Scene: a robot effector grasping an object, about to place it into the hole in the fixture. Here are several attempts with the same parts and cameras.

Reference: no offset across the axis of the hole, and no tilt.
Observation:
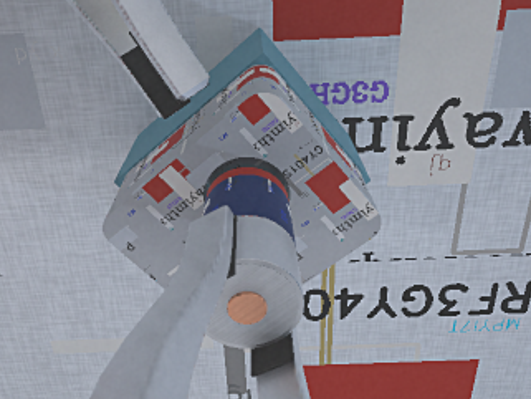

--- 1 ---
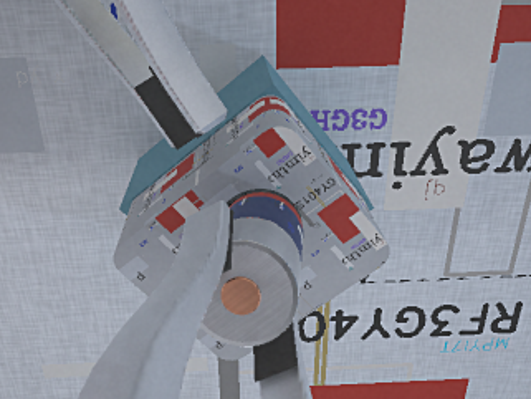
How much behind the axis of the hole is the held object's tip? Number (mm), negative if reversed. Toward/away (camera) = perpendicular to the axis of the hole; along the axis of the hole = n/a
-0.3

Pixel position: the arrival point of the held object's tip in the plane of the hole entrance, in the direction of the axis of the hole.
[261, 226]

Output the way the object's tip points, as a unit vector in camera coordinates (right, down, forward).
[0.13, -0.22, 0.97]

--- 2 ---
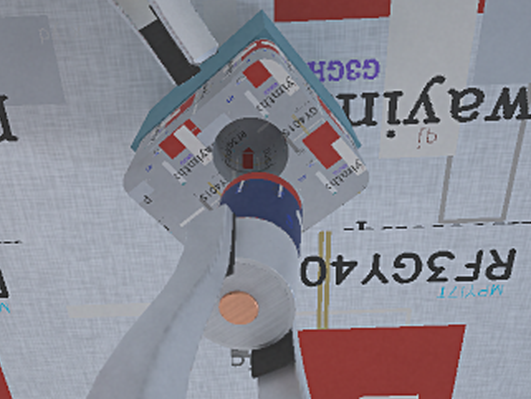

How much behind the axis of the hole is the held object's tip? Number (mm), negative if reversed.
+6.5

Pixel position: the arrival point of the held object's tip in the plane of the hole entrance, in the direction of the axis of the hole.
[258, 166]

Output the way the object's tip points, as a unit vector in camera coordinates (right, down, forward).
[0.13, -0.43, 0.90]

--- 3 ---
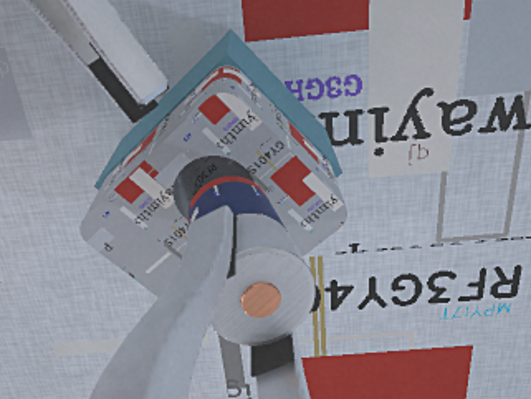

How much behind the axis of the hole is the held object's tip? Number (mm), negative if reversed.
+0.8

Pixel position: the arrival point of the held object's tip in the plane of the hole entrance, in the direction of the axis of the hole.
[230, 197]

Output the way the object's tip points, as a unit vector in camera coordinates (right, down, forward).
[-0.18, -0.36, 0.92]
